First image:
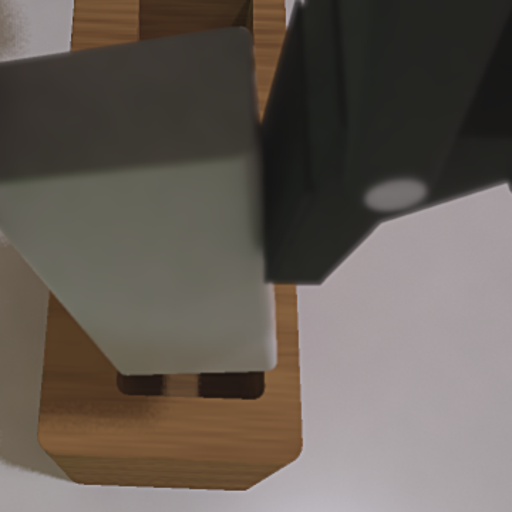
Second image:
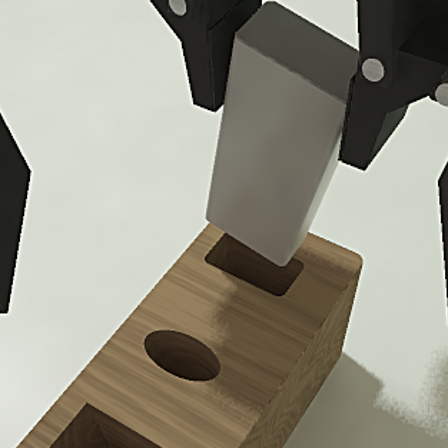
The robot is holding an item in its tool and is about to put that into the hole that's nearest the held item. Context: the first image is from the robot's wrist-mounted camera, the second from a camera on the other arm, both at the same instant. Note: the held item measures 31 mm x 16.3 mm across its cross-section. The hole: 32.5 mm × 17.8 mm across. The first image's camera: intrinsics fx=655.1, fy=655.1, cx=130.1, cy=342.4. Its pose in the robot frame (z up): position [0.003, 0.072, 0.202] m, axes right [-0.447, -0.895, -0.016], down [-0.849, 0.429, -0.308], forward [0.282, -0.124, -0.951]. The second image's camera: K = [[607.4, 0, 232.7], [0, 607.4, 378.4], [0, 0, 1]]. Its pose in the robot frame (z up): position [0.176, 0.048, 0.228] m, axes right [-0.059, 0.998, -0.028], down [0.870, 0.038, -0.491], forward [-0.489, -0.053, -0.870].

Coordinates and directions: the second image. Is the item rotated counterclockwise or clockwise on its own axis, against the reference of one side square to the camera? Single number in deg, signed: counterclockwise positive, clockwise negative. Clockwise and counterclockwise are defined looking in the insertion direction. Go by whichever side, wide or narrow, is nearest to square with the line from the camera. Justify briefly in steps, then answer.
Across its bottom, its midline runs from (216, 202) to (295, 251)
Square to the camera, that would run from (210, 212) to (300, 240)
So it's rolled about 18° clockwise
Final answer: -18
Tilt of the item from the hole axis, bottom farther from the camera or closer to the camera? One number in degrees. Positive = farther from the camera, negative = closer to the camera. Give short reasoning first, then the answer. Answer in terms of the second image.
Bottom at (255, 226)
50 mm back along its center line: (290, 109)
If it were straight, that would be at (256, 87)
The difference has a component of 17.8 px closer to the camera
At about 2.55 px/mm, that's 17.8 / 2.55 = 7.0 mm
Its back end leans asin(7.0 / 50) = 8° that way, so its bottom points farther from the camera
Final answer: +8
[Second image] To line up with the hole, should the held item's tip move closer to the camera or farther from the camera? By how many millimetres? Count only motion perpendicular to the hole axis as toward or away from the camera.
0.0 mm
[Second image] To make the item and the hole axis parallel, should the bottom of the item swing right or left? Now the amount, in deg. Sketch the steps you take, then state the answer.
Bottom at (255, 226)
50 mm back along its center line: (290, 109)
If it were straight, that would be at (256, 87)
The difference has a component of 34.3 px right
At about 3.97 px/mm, that's 34.3 / 3.97 = 8.6 mm
Its back end leans asin(8.6 / 50) = 10° that way, so its bottom points left
Final answer: right, 10°
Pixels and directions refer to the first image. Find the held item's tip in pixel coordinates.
(195, 334)
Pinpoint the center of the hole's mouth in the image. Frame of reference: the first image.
(190, 358)
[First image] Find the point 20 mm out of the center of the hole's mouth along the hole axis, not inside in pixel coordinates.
(198, 328)
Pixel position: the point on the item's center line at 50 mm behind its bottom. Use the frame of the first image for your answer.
(139, 197)
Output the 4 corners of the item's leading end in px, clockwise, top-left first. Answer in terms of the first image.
(121, 300), (274, 291), (277, 371), (117, 375)
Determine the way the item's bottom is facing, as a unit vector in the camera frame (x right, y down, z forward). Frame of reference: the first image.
[0.23, 0.34, 0.91]
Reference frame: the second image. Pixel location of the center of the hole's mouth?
(254, 262)
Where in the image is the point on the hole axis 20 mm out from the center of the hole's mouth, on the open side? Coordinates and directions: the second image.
(254, 221)
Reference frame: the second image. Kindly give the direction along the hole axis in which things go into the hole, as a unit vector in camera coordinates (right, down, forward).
[0.03, 0.49, 0.87]
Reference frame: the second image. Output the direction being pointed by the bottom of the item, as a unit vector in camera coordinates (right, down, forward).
[-0.14, 0.36, 0.92]
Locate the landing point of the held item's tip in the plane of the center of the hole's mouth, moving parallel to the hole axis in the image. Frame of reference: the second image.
(255, 262)
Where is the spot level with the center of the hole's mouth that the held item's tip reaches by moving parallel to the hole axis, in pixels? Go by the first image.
(189, 359)
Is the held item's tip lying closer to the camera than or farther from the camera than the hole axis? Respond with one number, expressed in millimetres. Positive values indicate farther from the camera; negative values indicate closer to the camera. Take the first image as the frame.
-0.3
